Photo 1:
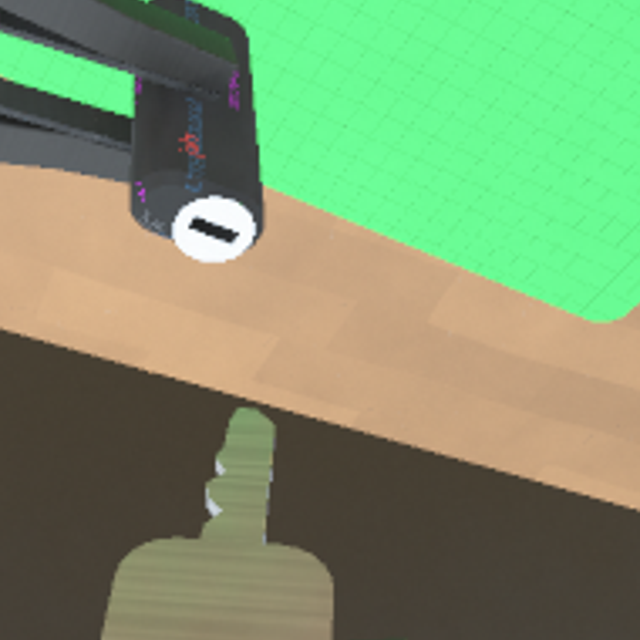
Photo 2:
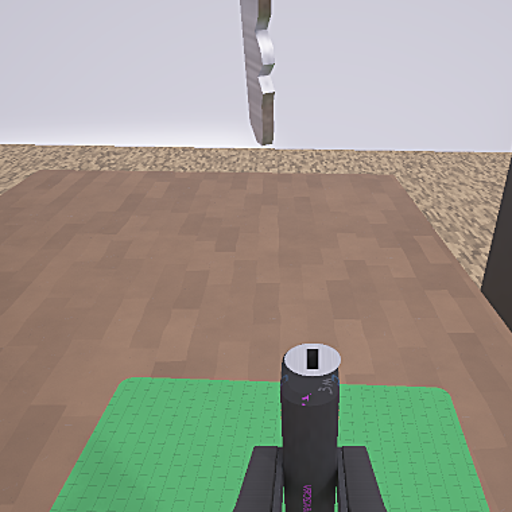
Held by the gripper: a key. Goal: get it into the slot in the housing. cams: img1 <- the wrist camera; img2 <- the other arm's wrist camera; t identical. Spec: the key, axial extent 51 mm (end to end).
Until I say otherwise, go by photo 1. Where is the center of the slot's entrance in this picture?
(213, 230)

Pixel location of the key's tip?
(247, 414)

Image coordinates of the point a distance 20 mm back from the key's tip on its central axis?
(232, 521)

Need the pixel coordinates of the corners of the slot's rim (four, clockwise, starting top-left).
(194, 215), (240, 232), (232, 244), (187, 227)

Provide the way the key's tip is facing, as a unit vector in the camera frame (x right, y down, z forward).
[0.12, -0.62, 0.77]

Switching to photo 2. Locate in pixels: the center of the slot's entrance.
(312, 359)

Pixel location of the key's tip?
(264, 142)

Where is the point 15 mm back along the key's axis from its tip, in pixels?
(259, 57)

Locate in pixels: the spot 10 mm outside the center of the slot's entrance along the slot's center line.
(312, 325)

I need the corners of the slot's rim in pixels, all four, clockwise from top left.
(306, 349), (318, 349), (318, 369), (306, 369)

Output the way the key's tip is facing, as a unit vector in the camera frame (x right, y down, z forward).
[0.01, 0.76, 0.65]

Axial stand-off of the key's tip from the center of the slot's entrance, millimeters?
52.4 mm

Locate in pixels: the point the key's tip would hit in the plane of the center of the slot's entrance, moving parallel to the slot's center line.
(274, 361)

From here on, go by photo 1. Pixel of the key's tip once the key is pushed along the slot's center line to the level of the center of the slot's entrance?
(232, 187)

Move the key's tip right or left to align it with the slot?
Left

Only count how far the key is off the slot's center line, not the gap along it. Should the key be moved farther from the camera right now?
Yes

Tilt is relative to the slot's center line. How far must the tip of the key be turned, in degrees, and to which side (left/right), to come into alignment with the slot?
8 degrees, left

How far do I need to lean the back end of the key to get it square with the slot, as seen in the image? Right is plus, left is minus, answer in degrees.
8°

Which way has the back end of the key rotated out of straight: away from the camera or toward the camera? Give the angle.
Toward the camera, 5°

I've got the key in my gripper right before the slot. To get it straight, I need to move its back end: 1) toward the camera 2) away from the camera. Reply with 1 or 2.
2

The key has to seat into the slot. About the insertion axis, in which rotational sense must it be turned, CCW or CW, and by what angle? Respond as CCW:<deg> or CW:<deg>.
CW:28

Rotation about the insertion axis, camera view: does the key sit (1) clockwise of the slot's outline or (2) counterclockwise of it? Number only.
2
